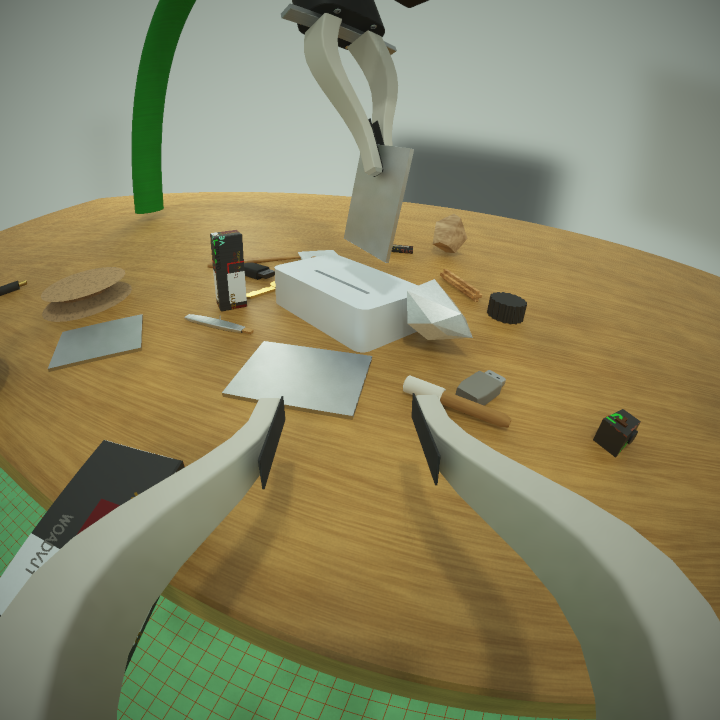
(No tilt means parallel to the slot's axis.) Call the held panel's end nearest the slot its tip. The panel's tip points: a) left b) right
a
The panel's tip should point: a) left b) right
b
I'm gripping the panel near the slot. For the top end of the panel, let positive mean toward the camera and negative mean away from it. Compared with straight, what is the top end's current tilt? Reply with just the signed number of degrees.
-3
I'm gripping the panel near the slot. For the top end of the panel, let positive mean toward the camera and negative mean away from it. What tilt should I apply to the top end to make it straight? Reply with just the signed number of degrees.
3
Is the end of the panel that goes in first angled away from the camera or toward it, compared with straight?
toward
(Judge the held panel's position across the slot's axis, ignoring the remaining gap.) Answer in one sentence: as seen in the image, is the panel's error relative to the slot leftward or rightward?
Its error is rightward.
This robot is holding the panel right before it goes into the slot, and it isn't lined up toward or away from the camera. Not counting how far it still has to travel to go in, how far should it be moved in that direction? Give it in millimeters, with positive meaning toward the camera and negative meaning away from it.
-5 mm
